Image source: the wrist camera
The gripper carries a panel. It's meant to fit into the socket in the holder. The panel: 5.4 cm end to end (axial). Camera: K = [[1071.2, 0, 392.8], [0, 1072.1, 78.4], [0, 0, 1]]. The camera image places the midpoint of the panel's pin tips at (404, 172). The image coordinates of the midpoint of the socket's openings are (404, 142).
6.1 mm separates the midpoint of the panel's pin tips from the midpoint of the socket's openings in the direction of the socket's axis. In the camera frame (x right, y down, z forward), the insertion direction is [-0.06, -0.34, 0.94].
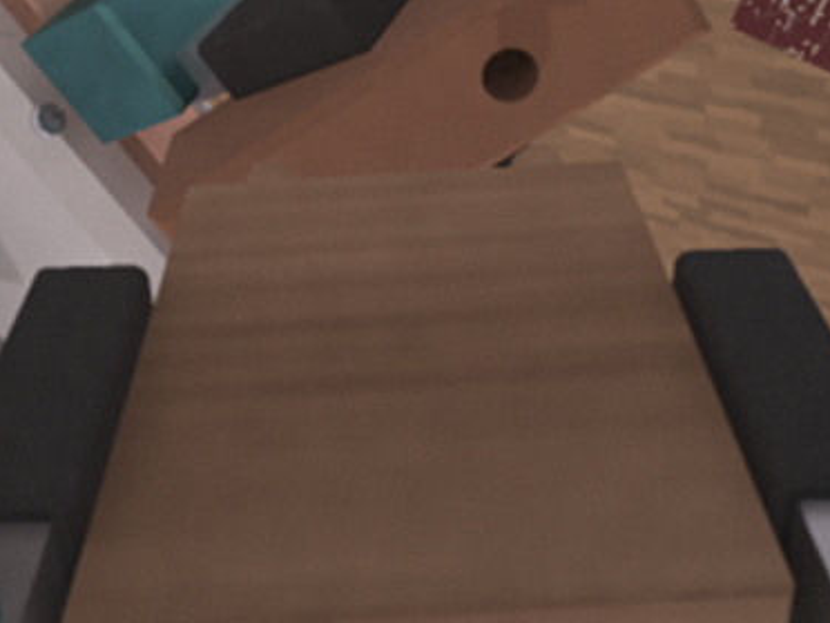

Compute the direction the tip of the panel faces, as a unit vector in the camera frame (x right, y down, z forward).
[-0.02, -0.44, 0.90]
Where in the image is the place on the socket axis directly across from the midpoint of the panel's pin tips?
(408, 166)
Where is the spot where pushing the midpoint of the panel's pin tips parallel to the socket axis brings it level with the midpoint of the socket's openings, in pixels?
(400, 148)
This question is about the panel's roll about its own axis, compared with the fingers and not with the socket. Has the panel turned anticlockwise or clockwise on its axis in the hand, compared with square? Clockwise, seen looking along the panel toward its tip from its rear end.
Anticlockwise
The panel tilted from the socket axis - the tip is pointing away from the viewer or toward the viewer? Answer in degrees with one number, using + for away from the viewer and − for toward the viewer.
-5
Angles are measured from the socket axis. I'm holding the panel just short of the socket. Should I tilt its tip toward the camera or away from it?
Away from the camera.
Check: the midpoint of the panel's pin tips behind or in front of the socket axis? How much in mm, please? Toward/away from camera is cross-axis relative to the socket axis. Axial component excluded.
Behind, 0.6 mm
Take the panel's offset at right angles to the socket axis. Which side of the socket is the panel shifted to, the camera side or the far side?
The far side, 0.6 mm.
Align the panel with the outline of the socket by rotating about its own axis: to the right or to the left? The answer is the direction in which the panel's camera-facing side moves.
Left
